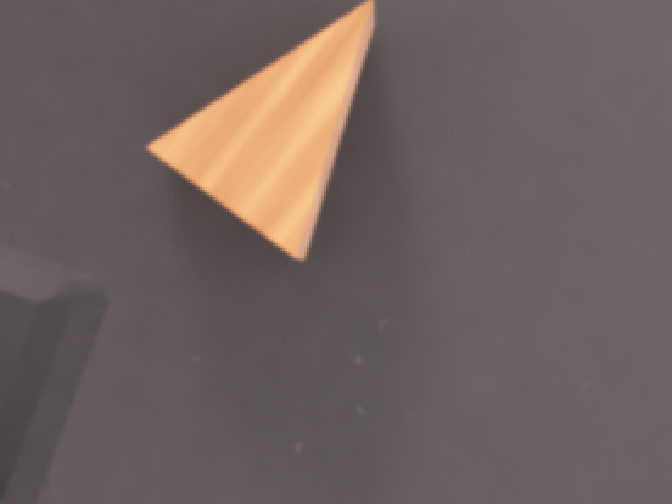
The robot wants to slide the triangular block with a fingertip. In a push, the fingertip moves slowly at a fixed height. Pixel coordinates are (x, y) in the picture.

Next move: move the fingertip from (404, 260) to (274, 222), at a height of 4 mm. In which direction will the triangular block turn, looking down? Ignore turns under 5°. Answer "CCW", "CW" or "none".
CW
